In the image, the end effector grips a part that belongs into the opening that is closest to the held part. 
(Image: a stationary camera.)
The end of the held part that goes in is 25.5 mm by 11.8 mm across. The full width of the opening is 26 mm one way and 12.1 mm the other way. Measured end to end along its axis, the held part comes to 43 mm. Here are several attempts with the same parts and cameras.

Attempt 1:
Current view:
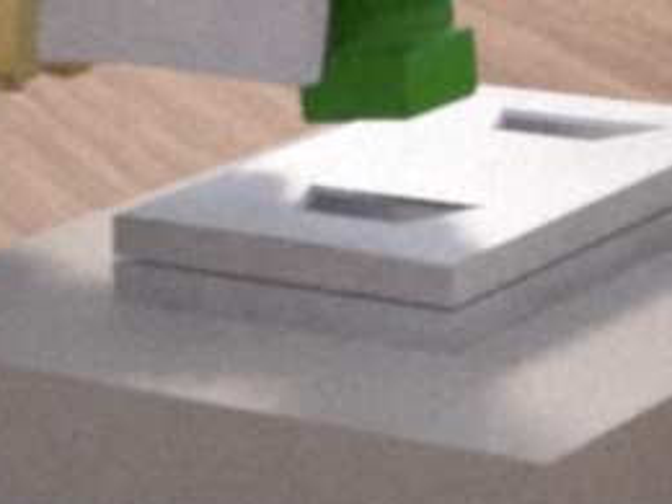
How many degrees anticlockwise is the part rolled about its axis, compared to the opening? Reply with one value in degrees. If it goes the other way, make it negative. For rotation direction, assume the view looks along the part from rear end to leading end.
9.3
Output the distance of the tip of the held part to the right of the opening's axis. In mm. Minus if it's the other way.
0.0
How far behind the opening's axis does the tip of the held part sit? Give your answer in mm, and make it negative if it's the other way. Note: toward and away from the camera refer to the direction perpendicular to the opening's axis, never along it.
0.0
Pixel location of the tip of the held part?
(373, 110)
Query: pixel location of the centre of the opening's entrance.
(372, 205)
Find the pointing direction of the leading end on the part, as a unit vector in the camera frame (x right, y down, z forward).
[0.16, 0.87, 0.47]

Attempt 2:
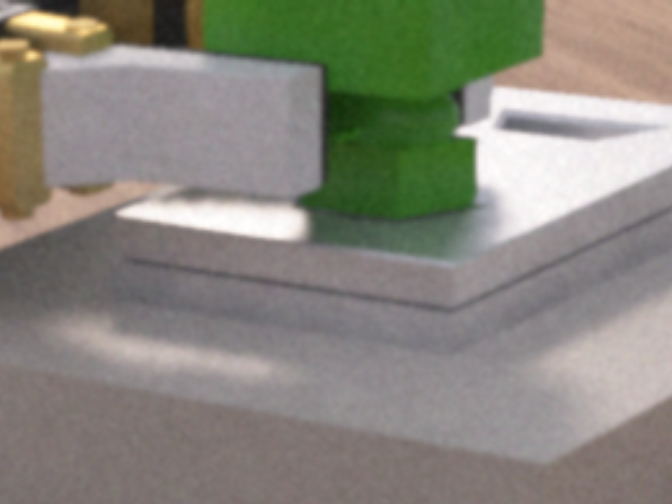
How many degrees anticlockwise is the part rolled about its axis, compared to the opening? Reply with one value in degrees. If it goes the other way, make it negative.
0.0
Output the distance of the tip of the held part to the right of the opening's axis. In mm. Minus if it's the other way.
0.0
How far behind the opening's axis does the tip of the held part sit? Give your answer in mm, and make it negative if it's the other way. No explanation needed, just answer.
0.0
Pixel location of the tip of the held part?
(372, 204)
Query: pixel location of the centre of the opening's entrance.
(372, 205)
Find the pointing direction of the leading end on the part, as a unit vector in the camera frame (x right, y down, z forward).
[0.05, 0.89, 0.45]

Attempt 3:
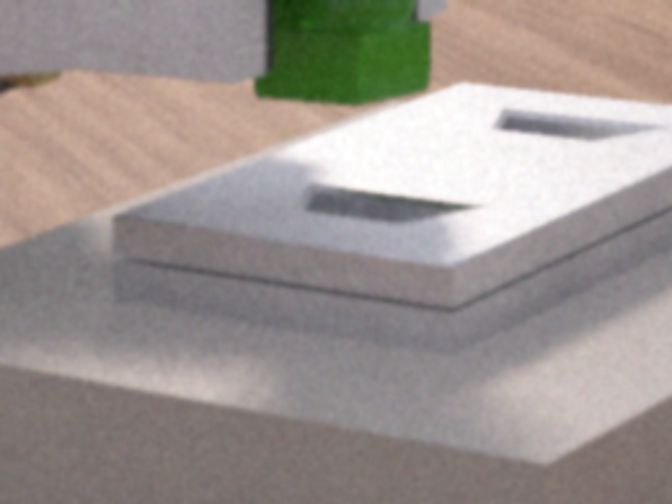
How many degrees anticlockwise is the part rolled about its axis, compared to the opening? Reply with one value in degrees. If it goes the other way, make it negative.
6.9
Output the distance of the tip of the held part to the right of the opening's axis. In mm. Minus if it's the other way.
-6.4
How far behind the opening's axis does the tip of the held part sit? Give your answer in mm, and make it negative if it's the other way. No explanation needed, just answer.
4.3
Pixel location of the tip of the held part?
(325, 94)
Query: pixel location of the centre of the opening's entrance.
(372, 205)
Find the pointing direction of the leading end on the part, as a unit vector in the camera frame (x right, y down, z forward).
[0.05, 0.89, 0.45]

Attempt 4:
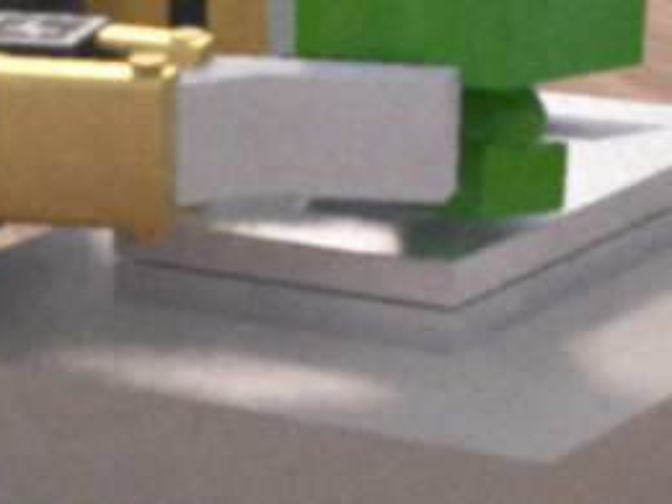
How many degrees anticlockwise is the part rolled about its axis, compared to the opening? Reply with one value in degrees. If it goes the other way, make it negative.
-6.9
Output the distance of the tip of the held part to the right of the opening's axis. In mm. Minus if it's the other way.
11.6
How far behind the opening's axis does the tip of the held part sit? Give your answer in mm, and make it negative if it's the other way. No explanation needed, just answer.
-6.7
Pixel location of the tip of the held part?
(459, 206)
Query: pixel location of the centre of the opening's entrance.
(372, 205)
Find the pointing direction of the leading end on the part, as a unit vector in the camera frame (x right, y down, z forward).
[0.01, 0.92, 0.40]

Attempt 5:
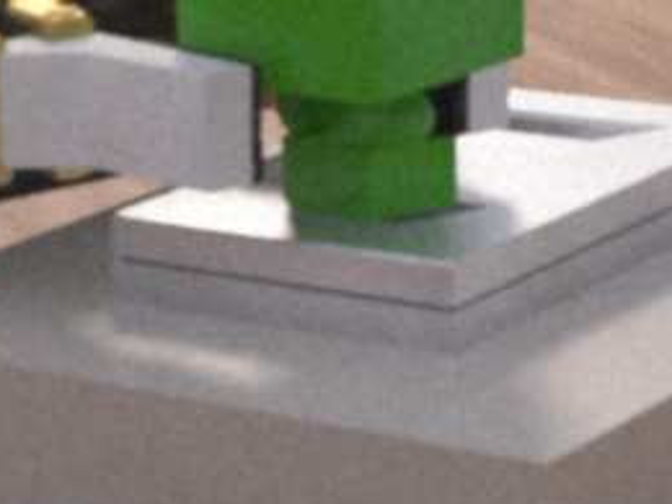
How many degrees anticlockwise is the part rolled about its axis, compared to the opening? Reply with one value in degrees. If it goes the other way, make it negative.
-8.5
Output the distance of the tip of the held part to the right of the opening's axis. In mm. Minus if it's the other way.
-2.2
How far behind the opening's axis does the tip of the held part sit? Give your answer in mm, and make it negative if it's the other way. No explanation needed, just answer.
-1.2
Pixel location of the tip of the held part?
(355, 204)
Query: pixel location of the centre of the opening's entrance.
(372, 205)
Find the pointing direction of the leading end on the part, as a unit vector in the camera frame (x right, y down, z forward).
[0.08, 0.88, 0.46]

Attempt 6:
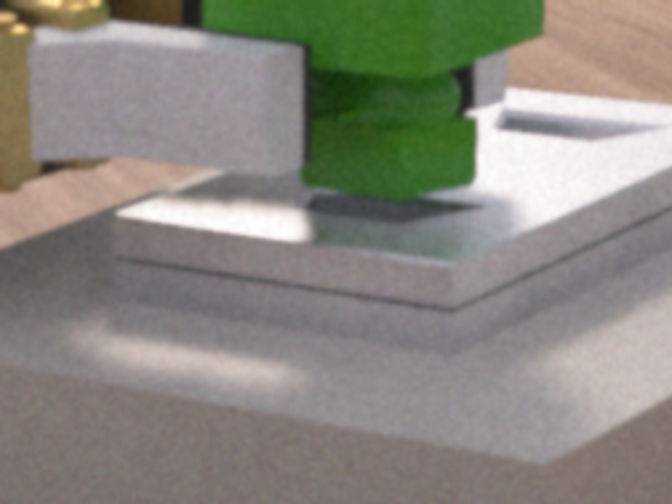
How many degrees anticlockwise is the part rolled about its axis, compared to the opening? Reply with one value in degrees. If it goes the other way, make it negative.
0.0
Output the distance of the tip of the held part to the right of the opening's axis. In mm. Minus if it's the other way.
0.0
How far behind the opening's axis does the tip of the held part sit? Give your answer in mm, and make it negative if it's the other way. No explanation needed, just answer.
0.0
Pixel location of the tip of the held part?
(372, 184)
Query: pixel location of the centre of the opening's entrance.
(372, 205)
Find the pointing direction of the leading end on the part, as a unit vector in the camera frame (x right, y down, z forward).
[0.05, 0.89, 0.45]

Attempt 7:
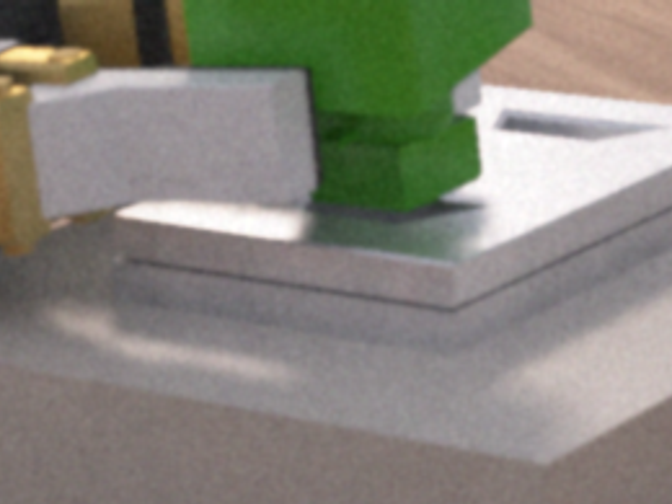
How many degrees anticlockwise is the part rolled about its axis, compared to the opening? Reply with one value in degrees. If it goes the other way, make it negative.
0.0
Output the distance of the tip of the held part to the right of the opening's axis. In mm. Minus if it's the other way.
1.1
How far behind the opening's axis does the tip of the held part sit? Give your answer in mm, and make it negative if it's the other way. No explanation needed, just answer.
2.5
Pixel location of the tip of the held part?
(380, 189)
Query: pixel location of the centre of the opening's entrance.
(372, 205)
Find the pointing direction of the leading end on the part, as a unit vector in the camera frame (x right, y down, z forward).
[0.19, 0.80, 0.57]

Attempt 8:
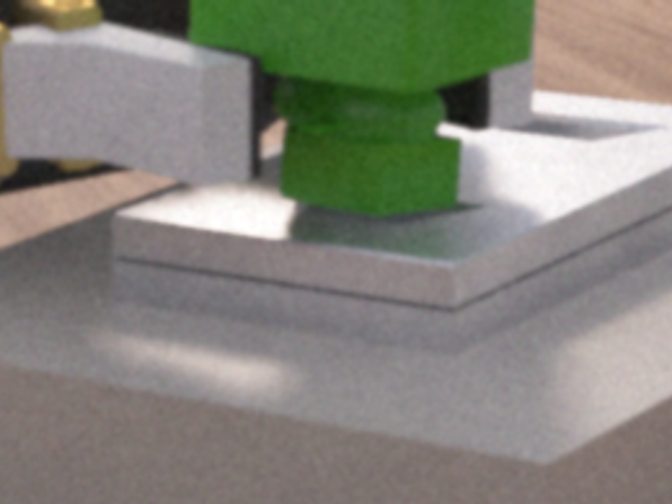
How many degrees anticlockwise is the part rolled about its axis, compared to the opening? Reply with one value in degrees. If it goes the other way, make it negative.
0.3
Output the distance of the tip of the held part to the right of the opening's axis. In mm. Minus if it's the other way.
-2.8
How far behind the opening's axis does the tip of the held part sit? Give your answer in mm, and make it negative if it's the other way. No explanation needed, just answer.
-4.6
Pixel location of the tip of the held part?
(351, 200)
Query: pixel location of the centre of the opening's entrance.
(372, 205)
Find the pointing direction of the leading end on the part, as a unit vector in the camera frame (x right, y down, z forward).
[-0.01, 0.90, 0.43]
